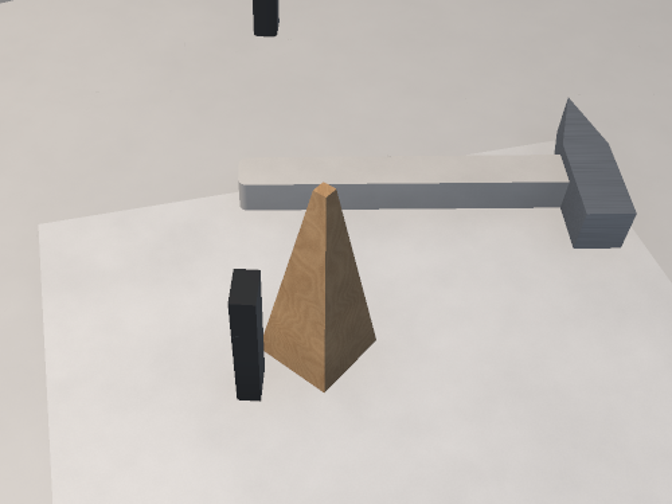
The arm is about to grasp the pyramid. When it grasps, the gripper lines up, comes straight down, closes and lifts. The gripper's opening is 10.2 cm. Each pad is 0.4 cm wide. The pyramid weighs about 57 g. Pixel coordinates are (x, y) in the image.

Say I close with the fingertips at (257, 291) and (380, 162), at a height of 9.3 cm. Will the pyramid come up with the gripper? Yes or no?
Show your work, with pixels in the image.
Way in: clear.
The fingers overlap it by 1.9 cm from their tips.
Width at the pads: 1.3 cm
Once gripped, the pads press on it about 10° from head-on.
Weight: about 57 g
Center of mass: (319, 305), 0.0 cm horizontally from the middle of where it's gripped
The pads can hold that.
Answer: Yes
